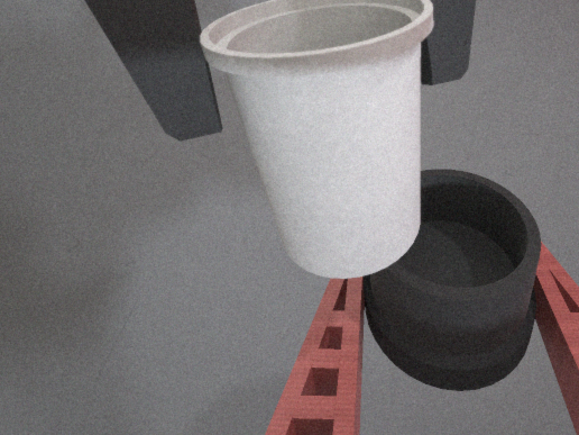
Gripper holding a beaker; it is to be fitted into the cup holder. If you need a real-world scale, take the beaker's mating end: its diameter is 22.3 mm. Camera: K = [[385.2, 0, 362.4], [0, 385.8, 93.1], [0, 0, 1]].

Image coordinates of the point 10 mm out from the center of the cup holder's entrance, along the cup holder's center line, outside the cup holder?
[453, 180]
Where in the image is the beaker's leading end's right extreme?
[420, 216]
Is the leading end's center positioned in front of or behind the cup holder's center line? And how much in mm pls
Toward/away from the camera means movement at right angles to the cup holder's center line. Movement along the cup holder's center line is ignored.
In front, 8.5 mm
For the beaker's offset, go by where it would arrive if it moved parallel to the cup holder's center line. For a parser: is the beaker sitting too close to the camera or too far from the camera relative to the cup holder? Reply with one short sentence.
It is too close to the camera.
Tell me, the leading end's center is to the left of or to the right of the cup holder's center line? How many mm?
Left, 17.1 mm
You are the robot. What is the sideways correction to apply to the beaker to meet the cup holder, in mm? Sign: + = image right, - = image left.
+17.1 mm
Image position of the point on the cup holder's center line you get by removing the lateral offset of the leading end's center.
[452, 184]
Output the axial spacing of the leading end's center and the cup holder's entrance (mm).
9.0 mm
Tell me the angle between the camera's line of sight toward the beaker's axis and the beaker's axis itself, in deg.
46 degrees
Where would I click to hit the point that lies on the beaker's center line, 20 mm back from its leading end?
[333, 109]
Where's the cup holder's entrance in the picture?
[450, 222]
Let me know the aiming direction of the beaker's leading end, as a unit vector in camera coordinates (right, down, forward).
[0.11, 0.89, 0.45]
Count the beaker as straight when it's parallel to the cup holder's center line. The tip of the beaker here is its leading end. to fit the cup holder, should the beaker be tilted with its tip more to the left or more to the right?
left
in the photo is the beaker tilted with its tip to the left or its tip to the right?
right
